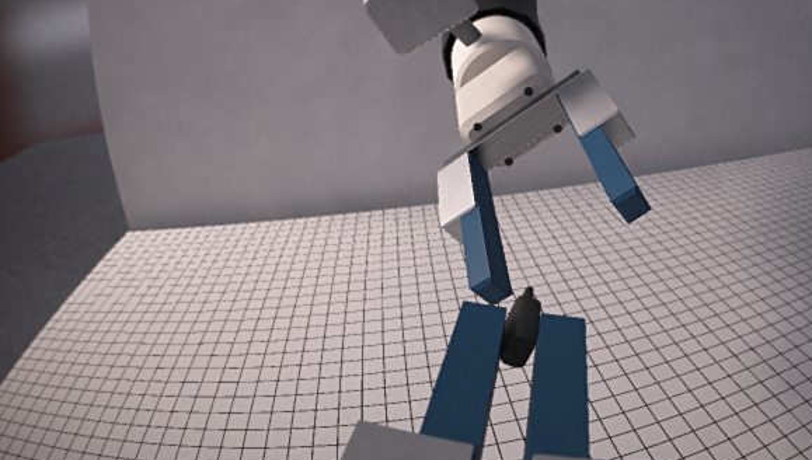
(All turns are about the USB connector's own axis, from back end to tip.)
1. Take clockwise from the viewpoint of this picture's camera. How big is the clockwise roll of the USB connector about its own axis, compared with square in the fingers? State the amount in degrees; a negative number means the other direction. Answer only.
15.3

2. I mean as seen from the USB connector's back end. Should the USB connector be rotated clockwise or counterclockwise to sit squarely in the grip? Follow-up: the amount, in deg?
15.3° counterclockwise

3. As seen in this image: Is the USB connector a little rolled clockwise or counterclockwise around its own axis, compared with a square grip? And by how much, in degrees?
15.3° clockwise

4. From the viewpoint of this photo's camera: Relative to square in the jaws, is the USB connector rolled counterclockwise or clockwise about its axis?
Clockwise
